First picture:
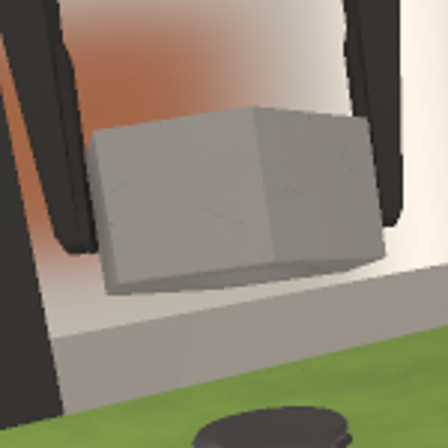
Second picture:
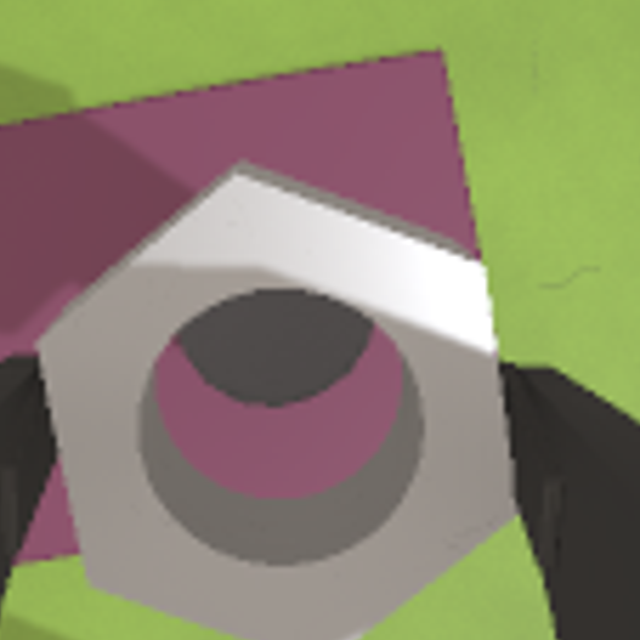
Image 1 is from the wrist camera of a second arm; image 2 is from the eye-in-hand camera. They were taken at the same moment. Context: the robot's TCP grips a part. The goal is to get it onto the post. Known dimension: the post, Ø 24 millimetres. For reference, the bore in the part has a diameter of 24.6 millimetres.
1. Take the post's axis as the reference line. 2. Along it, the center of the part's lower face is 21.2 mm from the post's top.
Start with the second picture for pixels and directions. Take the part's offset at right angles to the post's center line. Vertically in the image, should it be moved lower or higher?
Higher

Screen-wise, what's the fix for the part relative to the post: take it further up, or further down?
Take it further up on the screen.

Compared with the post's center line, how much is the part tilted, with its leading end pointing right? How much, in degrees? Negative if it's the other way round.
-1

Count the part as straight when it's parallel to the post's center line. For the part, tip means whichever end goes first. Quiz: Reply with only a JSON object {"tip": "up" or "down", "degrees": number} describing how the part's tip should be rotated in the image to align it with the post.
{"tip": "down", "degrees": 12}

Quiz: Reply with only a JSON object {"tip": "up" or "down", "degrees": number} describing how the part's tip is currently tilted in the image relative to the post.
{"tip": "up", "degrees": 12}

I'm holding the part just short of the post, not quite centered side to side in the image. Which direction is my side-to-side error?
Rightward.

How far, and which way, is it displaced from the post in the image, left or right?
1 mm right
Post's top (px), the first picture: x=271, y=425
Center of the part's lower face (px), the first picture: x=244, y=277
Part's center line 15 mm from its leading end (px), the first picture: x=228, y=176
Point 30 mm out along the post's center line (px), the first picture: x=244, y=223
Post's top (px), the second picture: x=272, y=303
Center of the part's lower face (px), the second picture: x=278, y=380
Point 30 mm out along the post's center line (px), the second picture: x=270, y=286
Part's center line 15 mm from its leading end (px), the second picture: x=280, y=415
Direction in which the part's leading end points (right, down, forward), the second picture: [-0.01, -0.21, 0.98]
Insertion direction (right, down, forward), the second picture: [0.00, 0.00, 1.00]
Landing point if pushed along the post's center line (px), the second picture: x=279, y=380
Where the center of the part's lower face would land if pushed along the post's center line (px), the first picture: x=262, y=412

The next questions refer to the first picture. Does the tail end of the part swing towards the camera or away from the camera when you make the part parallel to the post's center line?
Towards

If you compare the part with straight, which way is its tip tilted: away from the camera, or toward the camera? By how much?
Toward the camera, 12 degrees

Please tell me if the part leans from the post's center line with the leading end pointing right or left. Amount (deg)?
1 degree right

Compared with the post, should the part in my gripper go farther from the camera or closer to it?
It should go closer to the camera.
